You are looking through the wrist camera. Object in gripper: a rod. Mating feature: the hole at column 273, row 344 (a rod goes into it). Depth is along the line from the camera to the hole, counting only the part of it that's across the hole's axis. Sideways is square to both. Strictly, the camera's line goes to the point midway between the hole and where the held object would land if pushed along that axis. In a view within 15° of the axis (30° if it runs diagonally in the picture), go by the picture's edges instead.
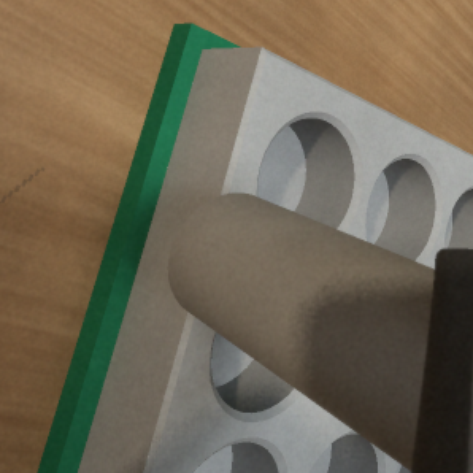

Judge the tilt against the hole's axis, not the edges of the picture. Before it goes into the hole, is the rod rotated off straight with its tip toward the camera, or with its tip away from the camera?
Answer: It's rotated with its tip away from the camera.
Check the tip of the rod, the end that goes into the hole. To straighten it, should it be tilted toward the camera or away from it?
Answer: Toward the camera
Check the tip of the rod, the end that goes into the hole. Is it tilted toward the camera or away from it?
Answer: Away from it
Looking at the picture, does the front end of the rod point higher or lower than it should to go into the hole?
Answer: higher
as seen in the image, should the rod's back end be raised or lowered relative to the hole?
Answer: it should be raised.
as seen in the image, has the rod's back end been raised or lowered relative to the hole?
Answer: it's been lowered.
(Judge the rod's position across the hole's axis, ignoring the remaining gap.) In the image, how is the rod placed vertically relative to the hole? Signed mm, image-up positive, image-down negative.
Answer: +15 mm
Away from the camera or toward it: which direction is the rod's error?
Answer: Toward the camera.
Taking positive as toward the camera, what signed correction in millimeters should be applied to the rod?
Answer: -28 mm
